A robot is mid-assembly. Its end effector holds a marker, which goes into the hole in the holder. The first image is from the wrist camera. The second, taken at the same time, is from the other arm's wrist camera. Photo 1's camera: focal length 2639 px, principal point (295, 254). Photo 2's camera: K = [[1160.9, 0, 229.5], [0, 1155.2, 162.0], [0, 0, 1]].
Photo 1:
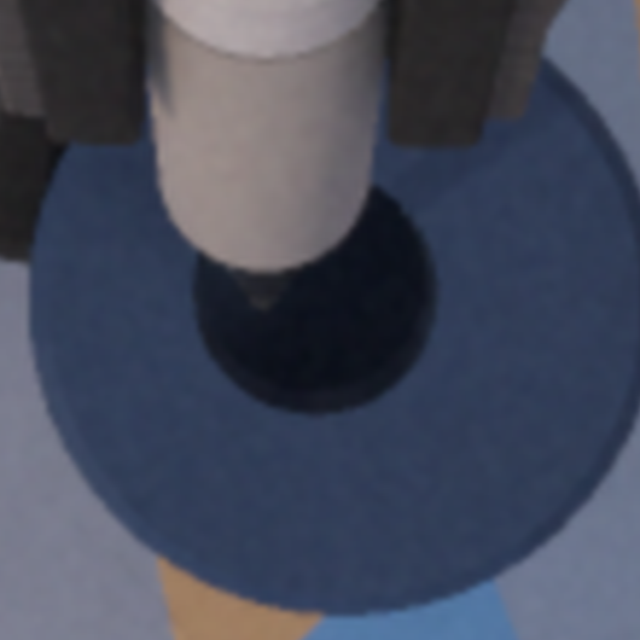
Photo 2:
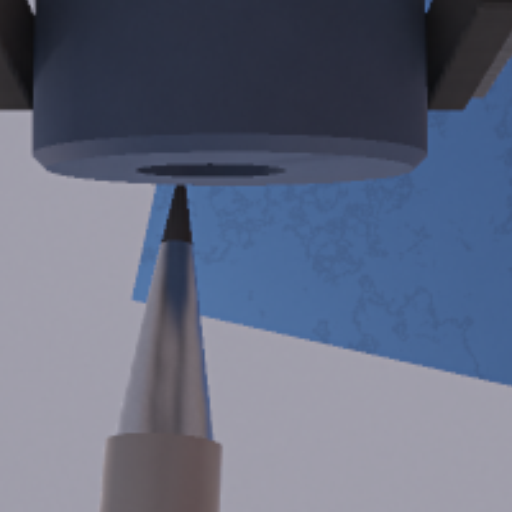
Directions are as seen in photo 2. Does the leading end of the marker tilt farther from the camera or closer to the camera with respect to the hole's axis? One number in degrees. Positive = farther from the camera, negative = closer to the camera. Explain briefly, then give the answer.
If it were straight, the marker would be seen about 86° from end-on
It's seen about 67° from end-on
Its tail end leans 86 - 67 = 19° closer to the camera, so its leading end points farther from the camera
Answer: 19
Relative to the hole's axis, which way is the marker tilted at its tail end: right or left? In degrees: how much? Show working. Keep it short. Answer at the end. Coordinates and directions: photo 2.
Leading end at (180, 186)
30 mm back along its center line: (168, 378)
If it were straight, that would be at (179, 383)
The difference has a component of 10.5 px left
At about 6.81 px/mm, that's 10.5 / 6.81 = 1.5 mm
Its tail end leans asin(1.5 / 30) = 3° that way, so its leading end points right
Answer: 3 degrees left
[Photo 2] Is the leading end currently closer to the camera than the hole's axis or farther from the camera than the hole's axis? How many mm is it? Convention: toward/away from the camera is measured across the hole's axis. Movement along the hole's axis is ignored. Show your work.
Leading end at (180, 186), hole at (211, 171)
Gap along the axis ≈ 2.2 mm
Pushed straight in, it lands at (180, 171)
Its miss has a component of 1.0 px farther from the camera
Scale that way ≈ 0.59 px/mm
Offset = 1.0 / 0.59 = 1.7 mm
Answer: 1.7 mm farther
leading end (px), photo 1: (263, 301)
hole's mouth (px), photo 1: (315, 292)
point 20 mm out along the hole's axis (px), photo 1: (318, 306)
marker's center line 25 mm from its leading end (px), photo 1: (264, 222)
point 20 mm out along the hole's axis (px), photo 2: (210, 302)
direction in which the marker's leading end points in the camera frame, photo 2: [0.04, -0.91, 0.41]
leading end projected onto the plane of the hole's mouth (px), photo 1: (263, 299)
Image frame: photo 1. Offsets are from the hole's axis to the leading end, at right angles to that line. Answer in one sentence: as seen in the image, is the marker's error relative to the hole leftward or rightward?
Its error is leftward.
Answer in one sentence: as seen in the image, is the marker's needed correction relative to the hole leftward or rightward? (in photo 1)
Its needed correction is rightward.
